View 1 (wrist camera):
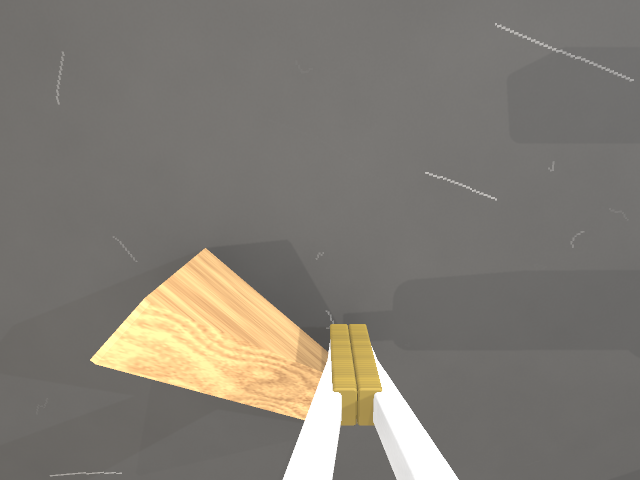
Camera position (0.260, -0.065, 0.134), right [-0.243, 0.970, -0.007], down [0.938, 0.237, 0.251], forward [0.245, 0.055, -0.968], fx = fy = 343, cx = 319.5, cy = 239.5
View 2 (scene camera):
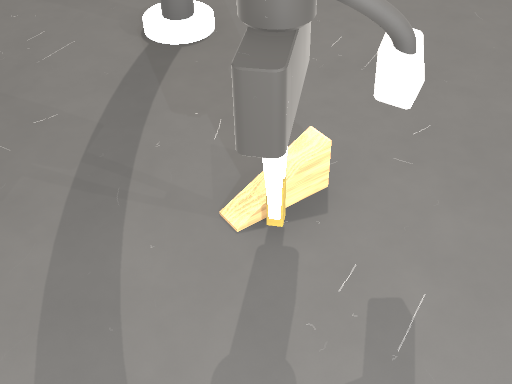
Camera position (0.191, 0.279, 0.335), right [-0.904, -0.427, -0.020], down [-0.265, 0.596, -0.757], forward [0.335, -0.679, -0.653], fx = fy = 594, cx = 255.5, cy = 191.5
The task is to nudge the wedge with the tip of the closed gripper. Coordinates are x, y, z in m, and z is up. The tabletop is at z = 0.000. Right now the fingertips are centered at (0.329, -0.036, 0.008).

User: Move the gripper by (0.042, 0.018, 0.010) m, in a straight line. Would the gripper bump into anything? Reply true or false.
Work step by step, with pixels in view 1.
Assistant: Path of the gripper's tip: (347, 338) to (364, 450)
Height above the table: 0.008 m to 0.018 m
After 0.007 m, a finger hits the wedge at (331, 376).
Answer: true
